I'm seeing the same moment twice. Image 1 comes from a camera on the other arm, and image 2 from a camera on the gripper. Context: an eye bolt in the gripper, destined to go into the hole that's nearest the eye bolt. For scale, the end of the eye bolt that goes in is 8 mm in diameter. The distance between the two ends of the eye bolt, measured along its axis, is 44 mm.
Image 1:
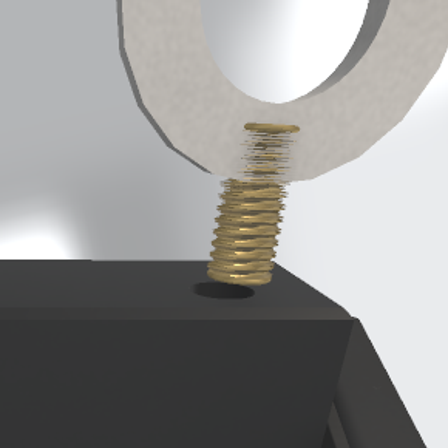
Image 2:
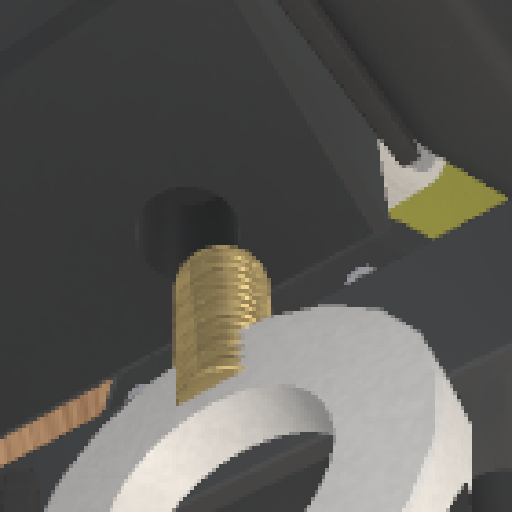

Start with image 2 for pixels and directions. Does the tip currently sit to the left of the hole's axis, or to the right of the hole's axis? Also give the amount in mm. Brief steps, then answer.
Tip at (221, 287), hole at (188, 235)
Gap along the axis ≈ 2.5 mm
Pushed straight in, it lands at (221, 269)
Its miss has a component of 33.2 px right
Scale that way ≈ 12.33 px/mm
Offset = 33.2 / 12.33 = 2.7 mm
Answer: 2.7 mm right
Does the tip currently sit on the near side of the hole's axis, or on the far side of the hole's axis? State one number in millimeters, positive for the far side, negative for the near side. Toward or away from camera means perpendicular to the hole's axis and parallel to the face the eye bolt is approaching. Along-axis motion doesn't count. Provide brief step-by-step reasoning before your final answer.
Image 2: tip at (221, 287), hole at (188, 235)
Image 1: tip at (238, 278), hole at (221, 290)
Let g be the gap along the axis, d the offset away from image 2's camera, and s the offset to the right in image 2
s ≈ 2.7 mm
In image 2 it looks 3.9 mm out along the axis: 0.54 g + 0.84 d - 0.02 s = 3.9
In image 1 it looks 1.5 mm out along the axis: 0.97 g - 0.23 d - 0.07 s = 1.5
Solving: g = 2.5 mm, d = 3.1 mm
Answer: 3.1
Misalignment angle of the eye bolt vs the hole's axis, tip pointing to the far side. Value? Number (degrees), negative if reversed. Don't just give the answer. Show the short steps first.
If it were straight, the eye bolt would be seen about 35° from end-on
It's seen about 32° from end-on
Its back end leans 35 - 32 = 3° to the near side, so its tip points to the far side
Answer: 3
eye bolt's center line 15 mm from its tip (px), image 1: (263, 136)
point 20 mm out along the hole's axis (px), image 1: (246, 109)
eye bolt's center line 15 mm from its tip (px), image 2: (227, 401)
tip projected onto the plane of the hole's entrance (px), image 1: (235, 298)
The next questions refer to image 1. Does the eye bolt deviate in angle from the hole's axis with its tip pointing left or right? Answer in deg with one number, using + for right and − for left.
-2
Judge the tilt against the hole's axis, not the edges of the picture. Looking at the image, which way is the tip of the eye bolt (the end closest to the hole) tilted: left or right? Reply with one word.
left
